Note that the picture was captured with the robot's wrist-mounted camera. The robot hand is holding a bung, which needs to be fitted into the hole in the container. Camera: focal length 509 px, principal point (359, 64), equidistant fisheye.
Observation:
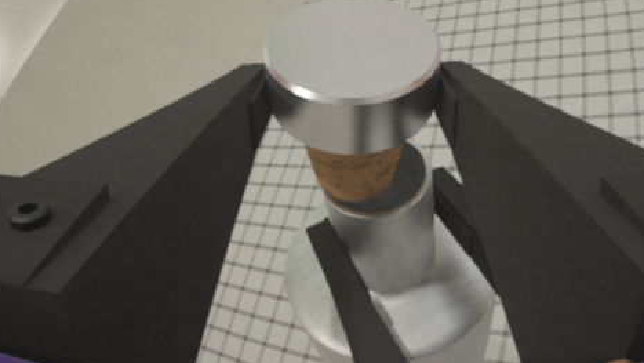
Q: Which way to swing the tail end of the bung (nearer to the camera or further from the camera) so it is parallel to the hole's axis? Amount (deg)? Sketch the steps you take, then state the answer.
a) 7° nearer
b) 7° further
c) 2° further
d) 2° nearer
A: Tip at (354, 170)
30 mm back along its center line: (352, 93)
If it were straight, that would be at (336, 92)
The difference has a component of 3.1 px nearer to the camera
At about 2.58 px/mm, that's 3.1 / 2.58 = 1.2 mm
Its tail end leans asin(1.2 / 30) = 2° that way, so its tip points further from the camera
Final answer: c
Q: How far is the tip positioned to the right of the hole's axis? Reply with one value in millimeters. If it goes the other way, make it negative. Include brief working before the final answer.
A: Tip at (354, 170), hole at (375, 171)
Gap along the axis ≈ 1.7 mm
Pushed straight in, it lands at (354, 174)
Its miss has a component of 20.3 px to the left
Scale that way ≈ 3.44 px/mm
Offset = 20.3 / 3.44 = 5.9 mm
Final answer: -5.9
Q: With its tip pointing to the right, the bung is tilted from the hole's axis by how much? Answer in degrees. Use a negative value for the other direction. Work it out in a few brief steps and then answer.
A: Tip at (354, 170)
30 mm back along its center line: (352, 93)
If it were straight, that would be at (336, 92)
The difference has a component of 15.6 px to the right
At about 4.02 px/mm, that's 15.6 / 4.02 = 3.9 mm
Its tail end leans asin(3.9 / 30) = 7° that way, so its tip points to the left
Final answer: -7
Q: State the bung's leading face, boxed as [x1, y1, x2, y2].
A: [315, 142, 392, 201]
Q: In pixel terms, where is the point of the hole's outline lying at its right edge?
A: (424, 161)
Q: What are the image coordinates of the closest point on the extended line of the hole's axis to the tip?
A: (374, 168)
